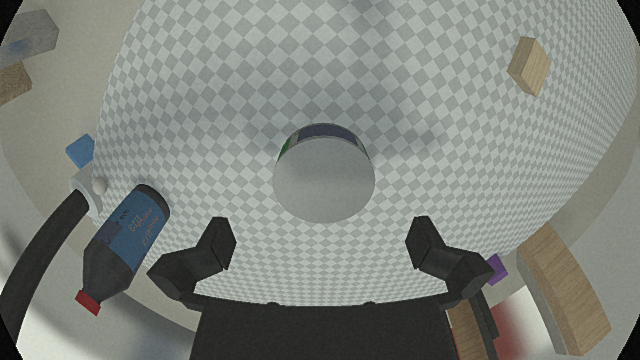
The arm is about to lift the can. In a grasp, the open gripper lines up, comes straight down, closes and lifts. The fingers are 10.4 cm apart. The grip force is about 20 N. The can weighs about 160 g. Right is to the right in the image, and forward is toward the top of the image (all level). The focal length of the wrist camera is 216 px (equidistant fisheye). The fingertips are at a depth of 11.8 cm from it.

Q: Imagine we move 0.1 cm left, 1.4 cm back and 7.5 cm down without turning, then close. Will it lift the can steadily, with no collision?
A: Yes.
